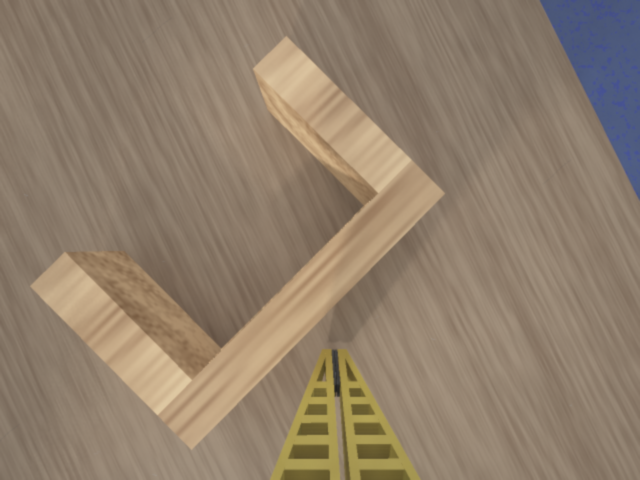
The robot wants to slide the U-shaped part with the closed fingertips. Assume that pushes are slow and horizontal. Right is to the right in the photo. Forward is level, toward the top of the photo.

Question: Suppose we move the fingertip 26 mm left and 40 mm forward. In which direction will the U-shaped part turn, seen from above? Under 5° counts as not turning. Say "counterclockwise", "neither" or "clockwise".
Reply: neither
